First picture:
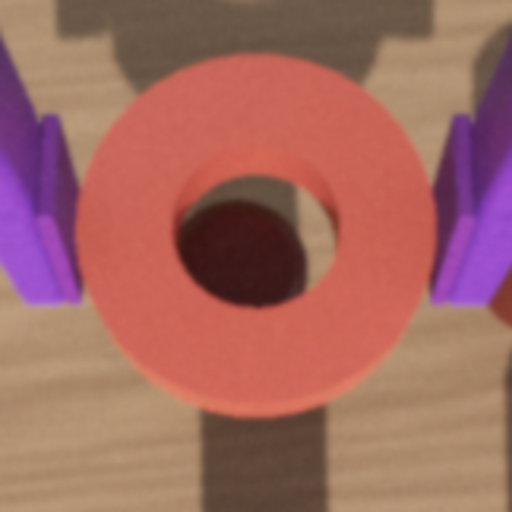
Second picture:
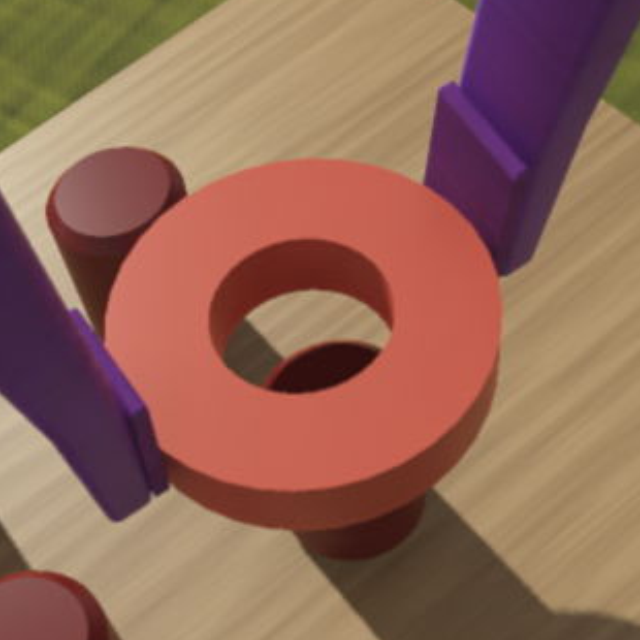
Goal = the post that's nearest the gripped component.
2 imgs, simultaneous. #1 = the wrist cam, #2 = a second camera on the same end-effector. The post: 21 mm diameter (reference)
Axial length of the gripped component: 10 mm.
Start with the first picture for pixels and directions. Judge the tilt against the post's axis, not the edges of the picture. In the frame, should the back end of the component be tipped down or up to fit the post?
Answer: down
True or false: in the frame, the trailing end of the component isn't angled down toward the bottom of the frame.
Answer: True
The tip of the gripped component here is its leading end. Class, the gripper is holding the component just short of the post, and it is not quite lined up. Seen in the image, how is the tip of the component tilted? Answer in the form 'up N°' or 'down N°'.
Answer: down 3°
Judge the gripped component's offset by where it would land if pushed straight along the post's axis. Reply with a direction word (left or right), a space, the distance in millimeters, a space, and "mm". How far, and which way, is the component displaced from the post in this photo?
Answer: right 3 mm
